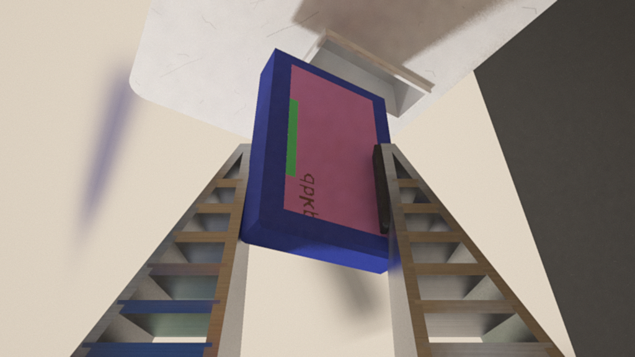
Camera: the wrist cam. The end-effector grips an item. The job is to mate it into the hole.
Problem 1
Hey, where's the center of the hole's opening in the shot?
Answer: (366, 82)
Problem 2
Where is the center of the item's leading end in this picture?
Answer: (324, 84)
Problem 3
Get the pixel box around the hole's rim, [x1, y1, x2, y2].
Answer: [303, 38, 425, 118]
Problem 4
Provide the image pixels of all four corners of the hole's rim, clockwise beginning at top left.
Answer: (327, 38), (425, 94), (398, 118), (303, 70)
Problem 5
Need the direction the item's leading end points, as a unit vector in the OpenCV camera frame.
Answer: [0.00, -0.82, 0.58]
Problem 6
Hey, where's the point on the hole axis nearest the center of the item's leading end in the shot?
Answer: (368, 104)
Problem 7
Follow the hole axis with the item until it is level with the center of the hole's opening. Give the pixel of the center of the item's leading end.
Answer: (324, 62)
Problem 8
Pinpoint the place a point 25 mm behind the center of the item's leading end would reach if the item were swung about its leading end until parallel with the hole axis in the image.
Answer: (325, 145)
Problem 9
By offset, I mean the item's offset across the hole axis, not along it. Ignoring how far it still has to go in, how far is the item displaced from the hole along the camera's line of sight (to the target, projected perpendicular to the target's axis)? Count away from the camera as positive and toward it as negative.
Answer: -10.3 mm
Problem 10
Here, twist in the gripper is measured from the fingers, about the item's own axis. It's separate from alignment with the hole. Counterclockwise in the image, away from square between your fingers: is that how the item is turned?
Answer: No
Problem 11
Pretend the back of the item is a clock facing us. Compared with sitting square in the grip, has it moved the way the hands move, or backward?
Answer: It has moved the way the hands move, 29.9°.
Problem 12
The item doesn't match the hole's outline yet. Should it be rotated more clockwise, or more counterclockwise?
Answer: It should be rotated more clockwise.
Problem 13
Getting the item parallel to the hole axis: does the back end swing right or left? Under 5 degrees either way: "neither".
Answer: neither
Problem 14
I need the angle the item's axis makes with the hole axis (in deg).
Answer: 0.1
